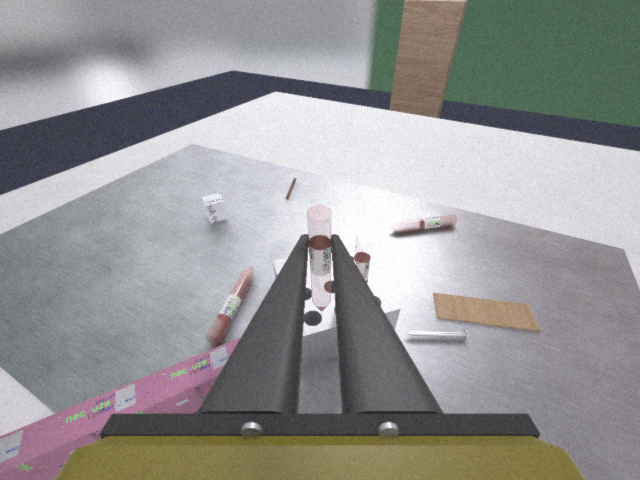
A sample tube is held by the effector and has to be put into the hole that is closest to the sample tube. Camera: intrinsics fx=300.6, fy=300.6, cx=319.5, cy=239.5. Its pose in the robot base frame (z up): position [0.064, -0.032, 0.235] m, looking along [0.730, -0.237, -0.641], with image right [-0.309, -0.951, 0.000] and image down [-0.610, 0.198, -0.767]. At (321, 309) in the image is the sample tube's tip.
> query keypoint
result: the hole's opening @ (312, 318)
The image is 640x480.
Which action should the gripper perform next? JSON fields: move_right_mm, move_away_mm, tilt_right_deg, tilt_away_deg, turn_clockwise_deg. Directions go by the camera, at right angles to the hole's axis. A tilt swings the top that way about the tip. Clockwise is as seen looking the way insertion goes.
{"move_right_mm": -6.8, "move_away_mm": 0.7, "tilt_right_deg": 1, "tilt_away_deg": 2, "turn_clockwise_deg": 0}

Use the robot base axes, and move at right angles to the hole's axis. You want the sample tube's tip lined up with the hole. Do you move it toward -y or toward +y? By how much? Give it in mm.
6.3 mm +y

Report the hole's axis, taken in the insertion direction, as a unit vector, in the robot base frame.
[0.00, 0.00, -1.00]

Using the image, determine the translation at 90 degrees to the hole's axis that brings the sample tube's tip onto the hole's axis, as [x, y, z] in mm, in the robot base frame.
[2.7, 6.3, 0.0]

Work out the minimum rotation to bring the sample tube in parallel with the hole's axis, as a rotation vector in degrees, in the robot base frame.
[2, 1, 0]

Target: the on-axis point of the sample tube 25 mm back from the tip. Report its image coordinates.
(321, 287)

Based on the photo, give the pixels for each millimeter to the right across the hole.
1.3

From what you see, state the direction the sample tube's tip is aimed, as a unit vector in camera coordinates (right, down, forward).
[0.02, 0.75, 0.66]

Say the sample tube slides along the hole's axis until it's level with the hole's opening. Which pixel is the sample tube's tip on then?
(321, 318)

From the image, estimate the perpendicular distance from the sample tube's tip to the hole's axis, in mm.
6.8
